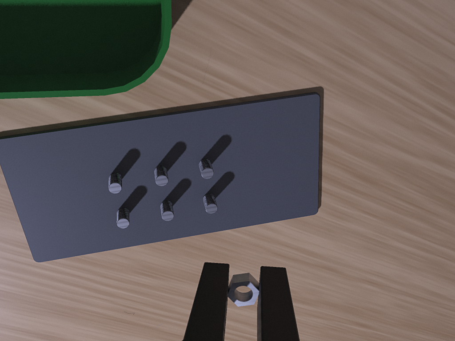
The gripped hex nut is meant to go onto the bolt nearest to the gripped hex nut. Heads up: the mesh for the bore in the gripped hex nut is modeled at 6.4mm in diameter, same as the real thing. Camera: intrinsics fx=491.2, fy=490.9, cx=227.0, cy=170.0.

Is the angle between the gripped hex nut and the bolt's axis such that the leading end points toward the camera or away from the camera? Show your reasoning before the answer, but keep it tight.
If it were straight, the gripped hex nut would be seen about 44° from end-on
It's seen about 35° from end-on
Its back end leans 44 - 35 = 9° toward the camera, so its leading end points away from the camera
Answer: Away
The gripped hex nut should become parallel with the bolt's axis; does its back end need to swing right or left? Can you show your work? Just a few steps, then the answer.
Leading end at (243, 284)
10 mm back along its center line: (243, 303)
If it were straight, that would be at (250, 305)
The difference has a component of 6.1 px left
At about 3.07 px/mm, that's 6.1 / 3.07 = 2.0 mm
Its back end leans asin(2.0 / 10) = 12° that way, so its leading end points right
Answer: Right
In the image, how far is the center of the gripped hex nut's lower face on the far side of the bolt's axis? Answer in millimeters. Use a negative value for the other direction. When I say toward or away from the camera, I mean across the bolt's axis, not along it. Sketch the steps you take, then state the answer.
Leading end at (243, 284), bolt at (207, 173)
Gap along the axis ≈ 69.0 mm
Pushed straight on, it lands at (212, 184)
Its miss has a component of 11.5 px away from the camera
Scale that way ≈ 1.86 px/mm
Offset = 11.5 / 1.86 = 6.2 mm
Answer: 6.2
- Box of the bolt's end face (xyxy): [201, 168, 213, 179]
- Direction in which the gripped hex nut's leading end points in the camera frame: [0.05, -0.38, 0.92]
